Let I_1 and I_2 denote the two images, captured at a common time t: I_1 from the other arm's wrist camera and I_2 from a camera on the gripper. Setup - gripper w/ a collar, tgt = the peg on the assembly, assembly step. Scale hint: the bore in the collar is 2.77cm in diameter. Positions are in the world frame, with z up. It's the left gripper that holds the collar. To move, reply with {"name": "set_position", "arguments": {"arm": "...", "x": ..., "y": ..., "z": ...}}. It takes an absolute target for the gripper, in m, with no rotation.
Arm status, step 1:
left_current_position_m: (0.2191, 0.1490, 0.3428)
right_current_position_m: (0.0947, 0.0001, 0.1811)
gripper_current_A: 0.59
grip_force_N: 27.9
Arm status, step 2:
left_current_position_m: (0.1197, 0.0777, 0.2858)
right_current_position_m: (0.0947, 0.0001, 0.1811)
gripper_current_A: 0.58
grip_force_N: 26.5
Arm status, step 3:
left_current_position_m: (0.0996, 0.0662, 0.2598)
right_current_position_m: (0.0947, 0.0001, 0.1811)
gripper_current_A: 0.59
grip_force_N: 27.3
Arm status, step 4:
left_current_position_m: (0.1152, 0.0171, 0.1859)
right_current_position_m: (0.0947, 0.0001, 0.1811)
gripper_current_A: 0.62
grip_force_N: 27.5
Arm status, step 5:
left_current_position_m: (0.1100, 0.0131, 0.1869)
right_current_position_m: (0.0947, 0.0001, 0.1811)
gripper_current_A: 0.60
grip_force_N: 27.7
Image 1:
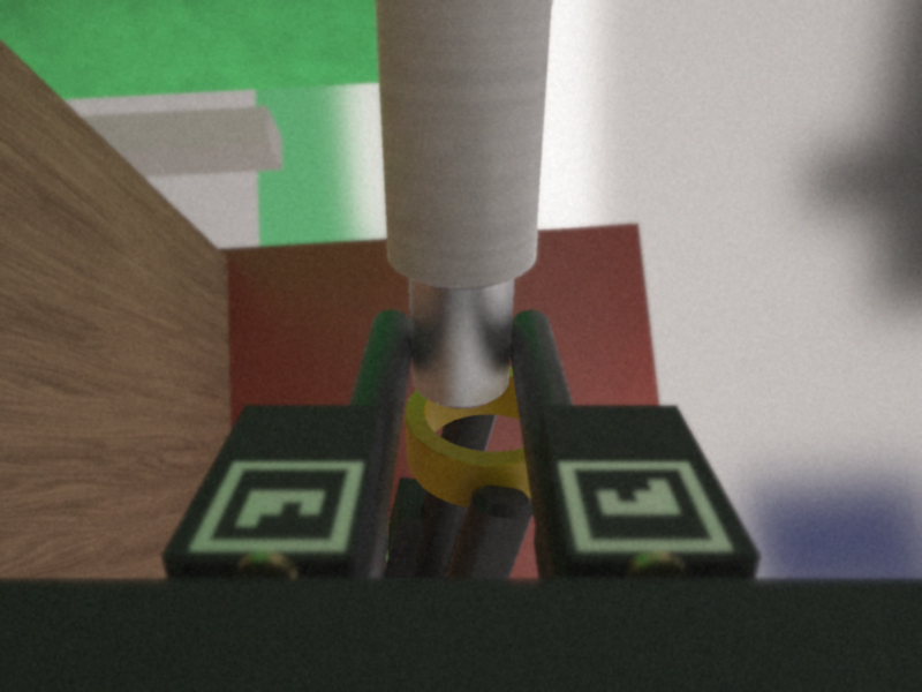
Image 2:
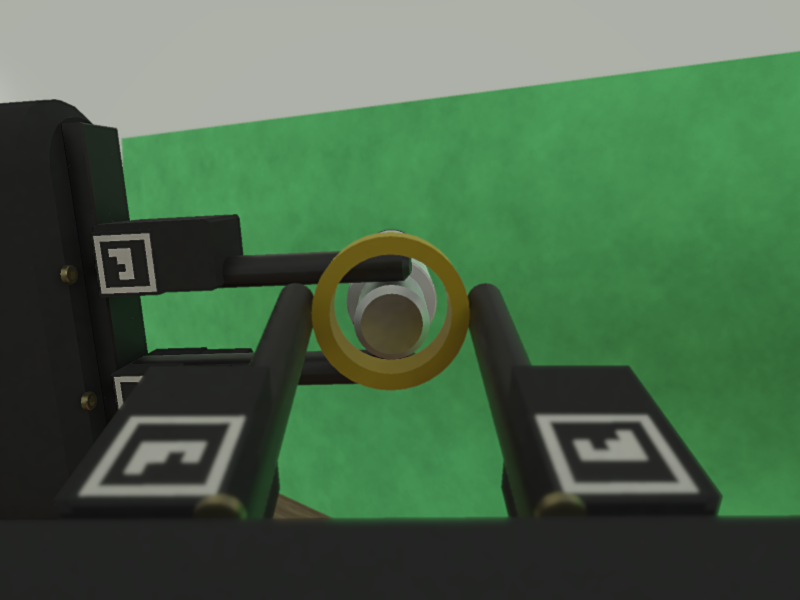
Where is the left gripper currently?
(0.1100, 0.0131, 0.1869)
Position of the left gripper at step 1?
(0.2191, 0.1490, 0.3428)
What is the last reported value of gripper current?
0.60 A
